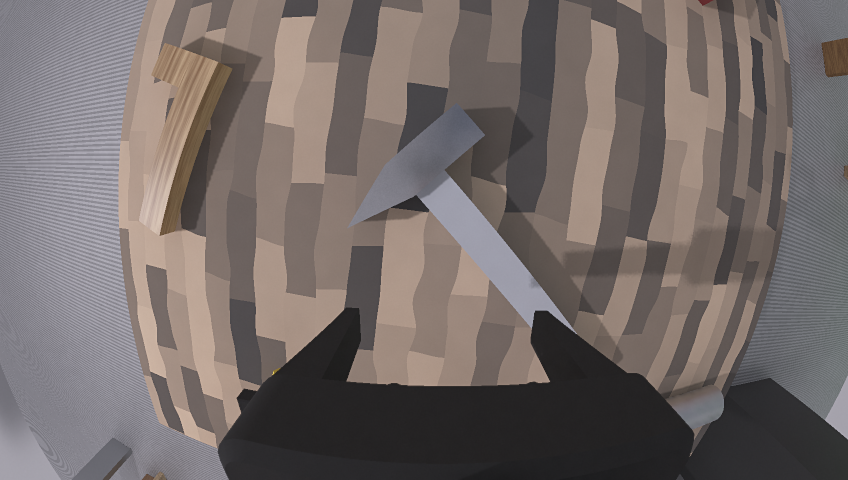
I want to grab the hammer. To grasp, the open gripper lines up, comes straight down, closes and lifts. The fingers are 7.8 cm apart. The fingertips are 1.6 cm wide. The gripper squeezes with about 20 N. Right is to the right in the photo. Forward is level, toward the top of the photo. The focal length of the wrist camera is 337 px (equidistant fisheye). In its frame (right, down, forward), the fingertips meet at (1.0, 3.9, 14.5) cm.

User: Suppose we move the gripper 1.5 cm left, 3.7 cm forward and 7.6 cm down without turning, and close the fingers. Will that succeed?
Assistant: No

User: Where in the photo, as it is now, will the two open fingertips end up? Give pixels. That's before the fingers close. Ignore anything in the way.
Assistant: (357, 217) and (479, 220)

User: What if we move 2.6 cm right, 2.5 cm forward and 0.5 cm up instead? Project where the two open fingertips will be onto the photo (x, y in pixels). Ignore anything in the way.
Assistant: (417, 276) and (595, 277)

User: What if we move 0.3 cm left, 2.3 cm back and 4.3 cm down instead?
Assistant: (371, 327) and (502, 329)

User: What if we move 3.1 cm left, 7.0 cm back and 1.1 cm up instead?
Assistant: (312, 444) and (460, 453)

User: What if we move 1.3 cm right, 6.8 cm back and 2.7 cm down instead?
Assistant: (399, 404) and (525, 402)
